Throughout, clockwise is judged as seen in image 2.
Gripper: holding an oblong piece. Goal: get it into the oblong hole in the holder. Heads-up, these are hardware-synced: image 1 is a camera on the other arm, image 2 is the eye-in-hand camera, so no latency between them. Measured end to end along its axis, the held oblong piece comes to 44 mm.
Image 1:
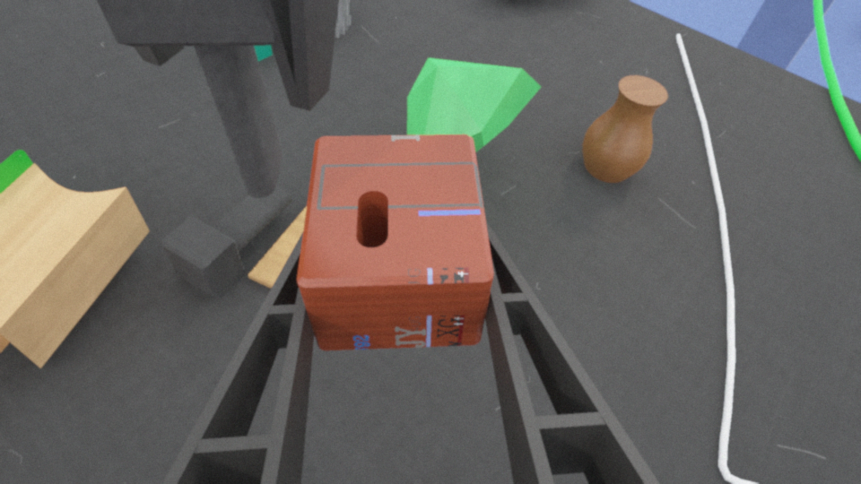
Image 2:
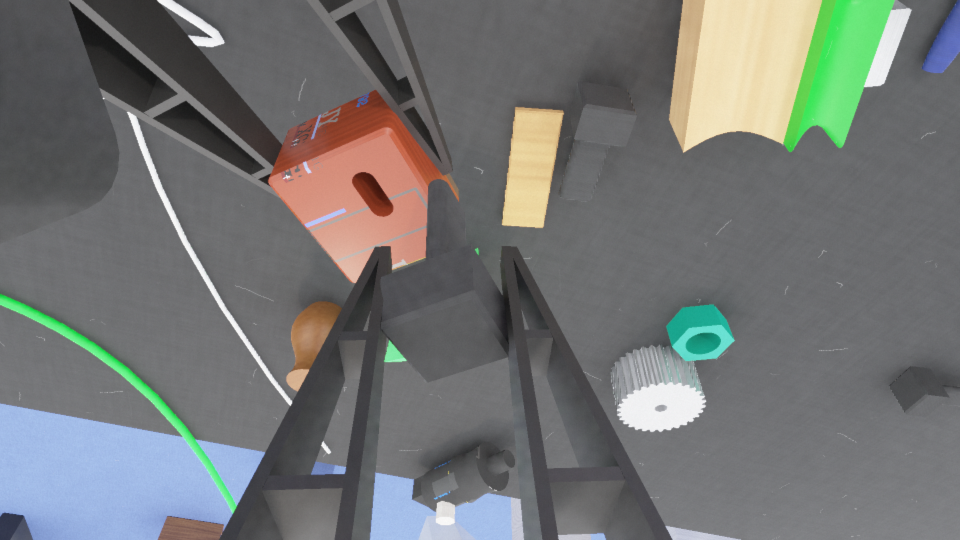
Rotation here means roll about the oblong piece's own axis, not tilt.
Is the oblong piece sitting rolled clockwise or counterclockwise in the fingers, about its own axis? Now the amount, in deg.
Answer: Counterclockwise, 26°
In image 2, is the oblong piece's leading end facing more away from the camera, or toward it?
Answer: Away
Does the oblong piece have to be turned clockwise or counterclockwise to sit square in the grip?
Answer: Clockwise
